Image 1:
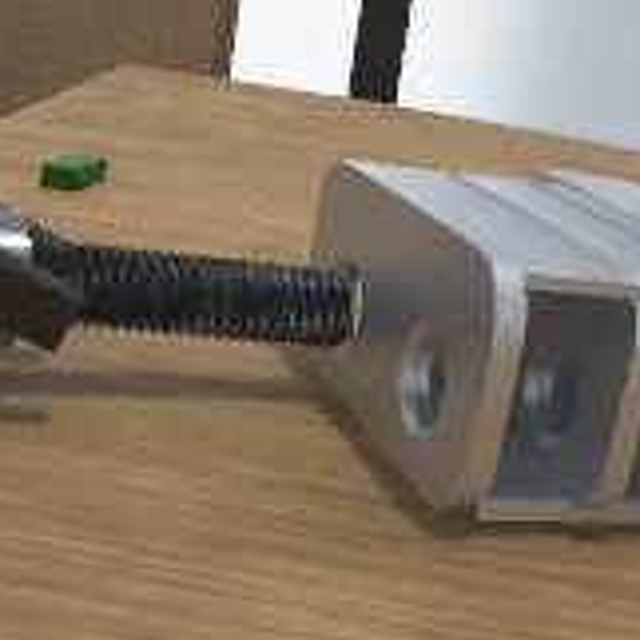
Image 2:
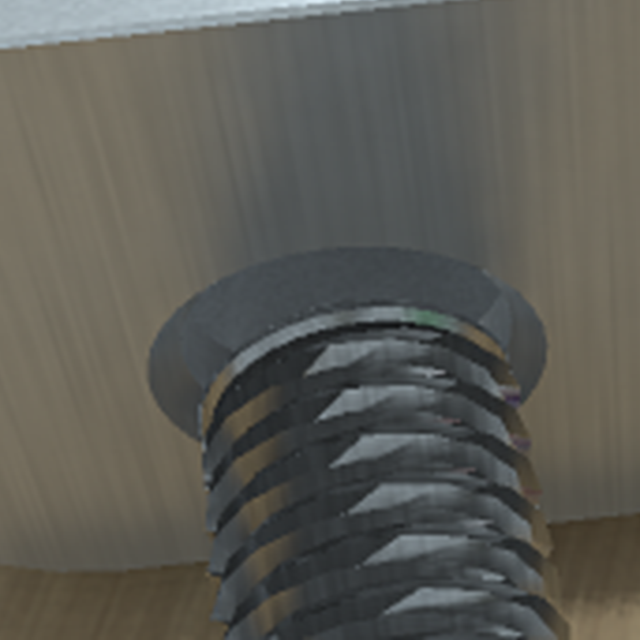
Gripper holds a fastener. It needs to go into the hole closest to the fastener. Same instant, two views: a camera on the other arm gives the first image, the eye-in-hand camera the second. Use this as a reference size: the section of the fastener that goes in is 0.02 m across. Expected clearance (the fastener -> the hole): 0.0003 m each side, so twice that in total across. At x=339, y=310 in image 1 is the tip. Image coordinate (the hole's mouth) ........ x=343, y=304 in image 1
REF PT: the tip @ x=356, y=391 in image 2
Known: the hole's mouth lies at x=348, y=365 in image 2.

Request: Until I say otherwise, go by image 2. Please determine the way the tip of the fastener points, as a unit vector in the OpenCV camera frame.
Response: [-0.15, -0.62, 0.77]
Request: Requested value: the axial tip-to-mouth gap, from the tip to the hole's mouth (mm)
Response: 1 mm
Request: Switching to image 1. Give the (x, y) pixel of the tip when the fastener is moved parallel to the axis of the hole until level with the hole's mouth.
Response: x=343, y=310
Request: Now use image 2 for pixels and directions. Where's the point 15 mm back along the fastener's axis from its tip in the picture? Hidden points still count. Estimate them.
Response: x=388, y=616
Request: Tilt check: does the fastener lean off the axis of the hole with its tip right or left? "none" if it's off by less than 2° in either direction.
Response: left
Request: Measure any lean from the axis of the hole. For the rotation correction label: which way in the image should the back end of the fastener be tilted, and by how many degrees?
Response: Left, 4°
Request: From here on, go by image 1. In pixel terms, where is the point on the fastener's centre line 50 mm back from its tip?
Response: x=143, y=290
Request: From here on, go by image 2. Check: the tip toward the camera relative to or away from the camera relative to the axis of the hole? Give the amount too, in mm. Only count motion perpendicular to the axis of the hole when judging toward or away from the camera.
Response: away, 1 mm
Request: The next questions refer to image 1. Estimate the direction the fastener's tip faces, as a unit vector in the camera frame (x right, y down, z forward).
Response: [0.95, 0.06, 0.31]
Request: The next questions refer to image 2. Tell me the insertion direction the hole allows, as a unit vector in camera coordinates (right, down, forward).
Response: [-0.08, -0.67, 0.74]
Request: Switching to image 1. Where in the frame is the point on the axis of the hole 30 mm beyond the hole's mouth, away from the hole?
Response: x=225, y=295
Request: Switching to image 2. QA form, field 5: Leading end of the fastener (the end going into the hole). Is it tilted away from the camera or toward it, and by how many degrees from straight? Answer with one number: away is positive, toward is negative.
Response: 3°
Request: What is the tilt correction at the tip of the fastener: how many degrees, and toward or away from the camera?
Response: 3° toward the camera
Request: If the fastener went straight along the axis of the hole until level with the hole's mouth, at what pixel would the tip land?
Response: x=355, y=378
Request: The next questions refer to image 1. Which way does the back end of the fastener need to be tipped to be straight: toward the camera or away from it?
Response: The back end needs to be tipped away from the camera.
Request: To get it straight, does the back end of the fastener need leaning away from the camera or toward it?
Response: Away from the camera
